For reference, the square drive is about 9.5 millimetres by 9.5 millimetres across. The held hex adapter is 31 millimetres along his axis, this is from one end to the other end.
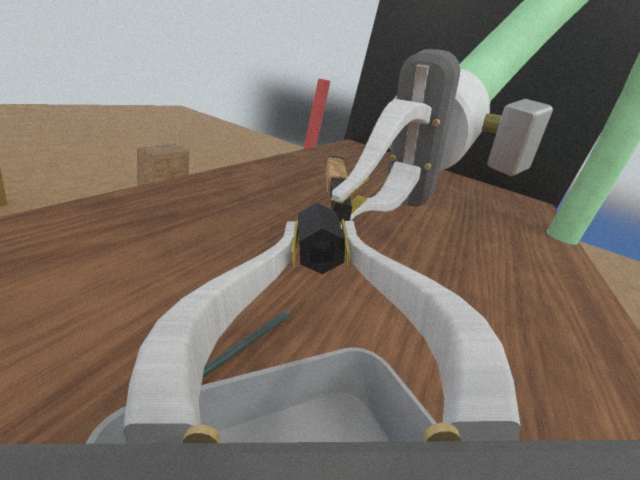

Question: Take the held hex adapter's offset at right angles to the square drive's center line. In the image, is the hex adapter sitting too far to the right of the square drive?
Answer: No
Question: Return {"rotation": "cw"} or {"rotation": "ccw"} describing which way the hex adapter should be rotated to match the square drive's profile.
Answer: {"rotation": "cw"}
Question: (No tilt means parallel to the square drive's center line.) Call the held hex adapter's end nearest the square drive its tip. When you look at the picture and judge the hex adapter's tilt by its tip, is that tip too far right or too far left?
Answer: The tip is too far left.
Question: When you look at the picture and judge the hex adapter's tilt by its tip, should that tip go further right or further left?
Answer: The tip should go further right.
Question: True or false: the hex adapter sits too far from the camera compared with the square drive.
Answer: False
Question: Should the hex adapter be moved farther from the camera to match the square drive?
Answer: Yes
